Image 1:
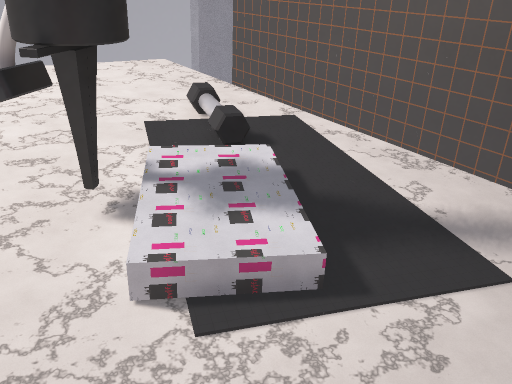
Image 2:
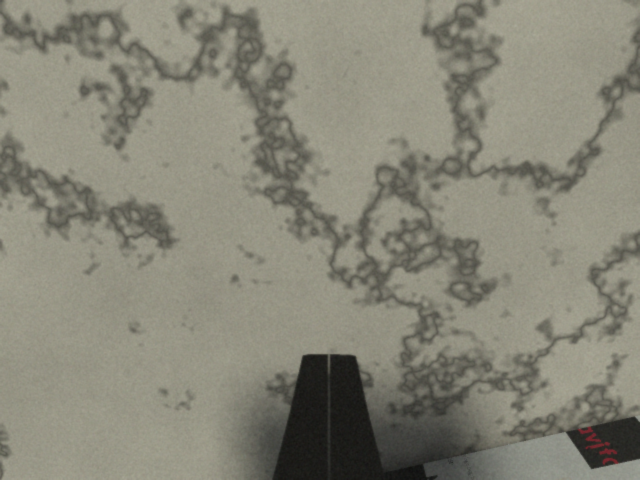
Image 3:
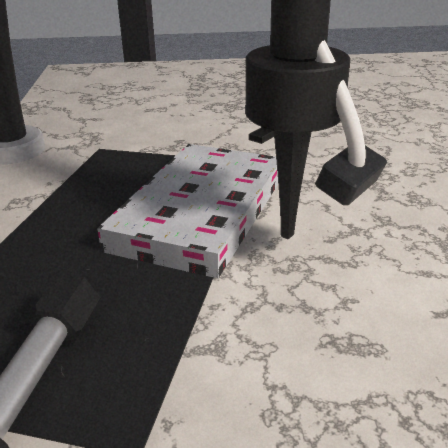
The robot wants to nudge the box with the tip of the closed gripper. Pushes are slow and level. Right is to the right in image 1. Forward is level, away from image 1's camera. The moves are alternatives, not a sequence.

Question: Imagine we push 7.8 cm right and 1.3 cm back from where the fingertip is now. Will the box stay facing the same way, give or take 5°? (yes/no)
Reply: yes

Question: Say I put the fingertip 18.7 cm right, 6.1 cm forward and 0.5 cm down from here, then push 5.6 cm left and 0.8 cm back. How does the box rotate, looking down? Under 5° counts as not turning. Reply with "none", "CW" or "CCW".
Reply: CCW

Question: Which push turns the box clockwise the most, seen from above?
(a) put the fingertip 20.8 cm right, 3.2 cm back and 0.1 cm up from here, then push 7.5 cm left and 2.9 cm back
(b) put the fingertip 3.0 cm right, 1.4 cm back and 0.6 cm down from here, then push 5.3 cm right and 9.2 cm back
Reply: (a)

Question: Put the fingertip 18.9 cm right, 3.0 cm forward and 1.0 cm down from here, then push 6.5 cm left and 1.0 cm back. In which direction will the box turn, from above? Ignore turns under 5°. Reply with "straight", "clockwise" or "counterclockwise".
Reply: counterclockwise

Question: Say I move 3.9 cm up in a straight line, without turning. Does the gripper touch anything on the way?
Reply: No.
